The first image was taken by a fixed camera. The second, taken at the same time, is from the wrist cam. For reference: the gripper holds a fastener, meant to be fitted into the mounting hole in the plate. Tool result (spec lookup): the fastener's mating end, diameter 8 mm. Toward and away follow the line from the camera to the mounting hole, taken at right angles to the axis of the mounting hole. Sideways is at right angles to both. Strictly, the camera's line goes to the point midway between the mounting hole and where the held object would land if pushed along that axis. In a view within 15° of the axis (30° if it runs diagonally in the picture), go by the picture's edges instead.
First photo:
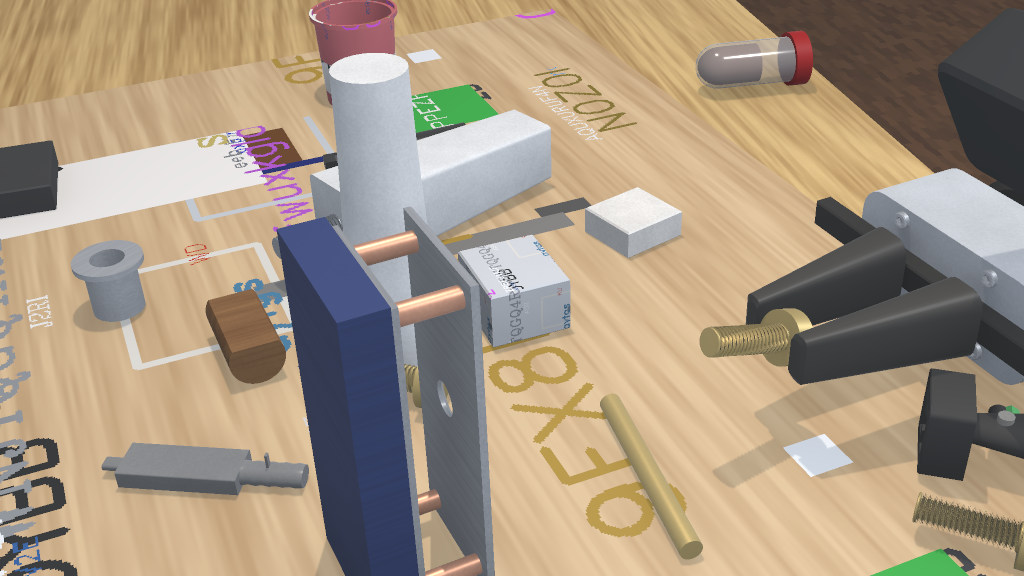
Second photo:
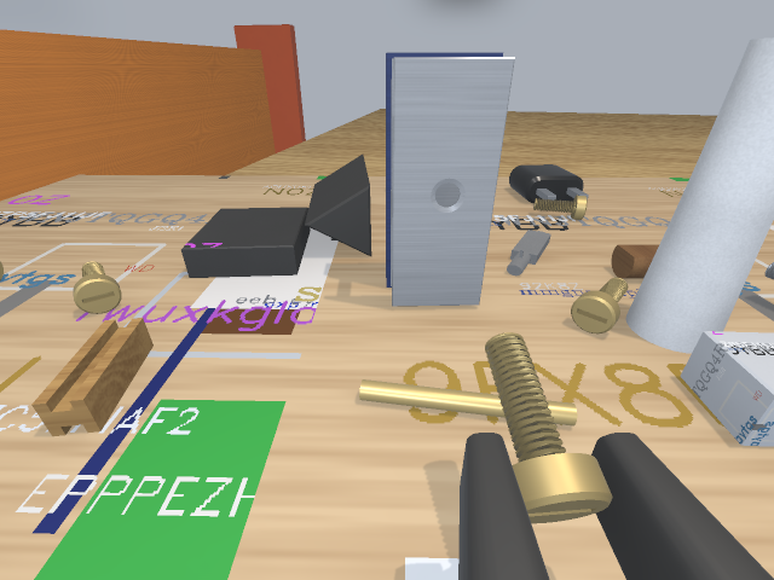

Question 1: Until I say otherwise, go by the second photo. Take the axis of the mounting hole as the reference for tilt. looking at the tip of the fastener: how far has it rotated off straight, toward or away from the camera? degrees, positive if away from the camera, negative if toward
-16°

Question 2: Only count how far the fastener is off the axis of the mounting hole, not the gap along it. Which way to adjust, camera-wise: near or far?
Near.
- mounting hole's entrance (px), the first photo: (453, 395)
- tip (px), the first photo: (709, 342)
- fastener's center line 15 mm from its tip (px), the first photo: (752, 339)
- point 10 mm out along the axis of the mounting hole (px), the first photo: (493, 383)
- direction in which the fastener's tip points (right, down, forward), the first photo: [-0.85, 0.02, -0.53]
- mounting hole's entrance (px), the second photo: (448, 195)
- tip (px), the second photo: (503, 343)
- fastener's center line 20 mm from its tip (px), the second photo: (537, 443)
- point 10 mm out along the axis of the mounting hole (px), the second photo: (453, 204)
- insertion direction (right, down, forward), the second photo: [-0.03, -0.50, 0.86]
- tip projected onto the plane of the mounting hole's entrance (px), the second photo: (447, 221)
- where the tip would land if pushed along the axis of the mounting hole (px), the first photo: (454, 426)

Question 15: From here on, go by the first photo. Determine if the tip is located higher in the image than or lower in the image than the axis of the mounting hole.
lower

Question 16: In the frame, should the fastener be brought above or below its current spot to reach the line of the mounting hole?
Above
